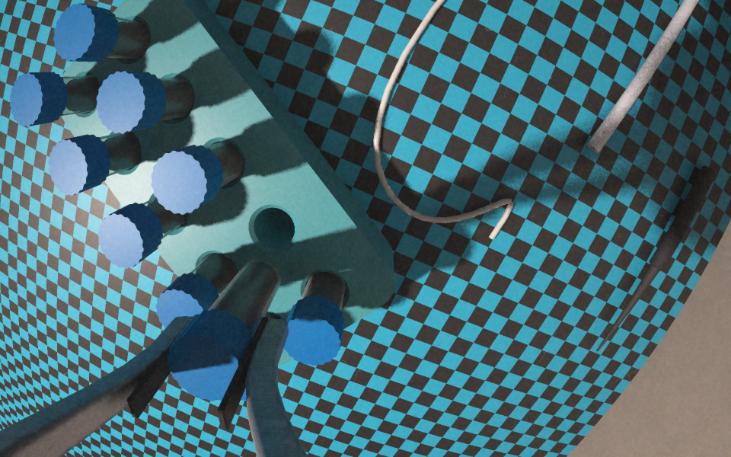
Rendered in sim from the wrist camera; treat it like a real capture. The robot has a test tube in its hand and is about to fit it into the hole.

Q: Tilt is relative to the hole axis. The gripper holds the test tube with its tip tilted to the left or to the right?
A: The tip is tilted to the left.
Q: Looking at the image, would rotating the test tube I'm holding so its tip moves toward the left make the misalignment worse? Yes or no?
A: Yes
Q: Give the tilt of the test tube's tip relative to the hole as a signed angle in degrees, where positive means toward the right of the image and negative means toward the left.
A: -3°
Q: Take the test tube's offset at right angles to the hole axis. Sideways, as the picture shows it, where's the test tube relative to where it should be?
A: Too far left
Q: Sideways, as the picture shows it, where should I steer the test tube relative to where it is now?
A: Further right
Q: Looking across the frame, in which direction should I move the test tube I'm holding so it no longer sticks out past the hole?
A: To the right.
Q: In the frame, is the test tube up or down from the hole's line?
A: It's down from the line in the frame.
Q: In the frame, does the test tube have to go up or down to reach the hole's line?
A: It has to go up in the frame.
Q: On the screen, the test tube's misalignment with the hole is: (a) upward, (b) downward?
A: (b) downward
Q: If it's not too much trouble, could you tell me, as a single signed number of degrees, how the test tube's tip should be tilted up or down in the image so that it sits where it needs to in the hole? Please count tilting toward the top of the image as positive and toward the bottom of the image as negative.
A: +4°
